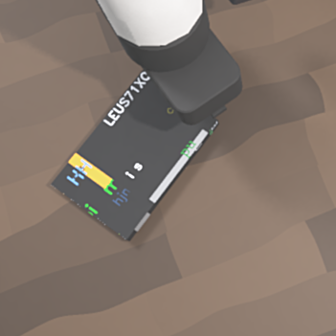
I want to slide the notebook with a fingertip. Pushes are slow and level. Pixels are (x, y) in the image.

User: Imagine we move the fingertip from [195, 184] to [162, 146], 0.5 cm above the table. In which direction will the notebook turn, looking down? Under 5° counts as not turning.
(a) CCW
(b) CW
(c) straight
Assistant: a
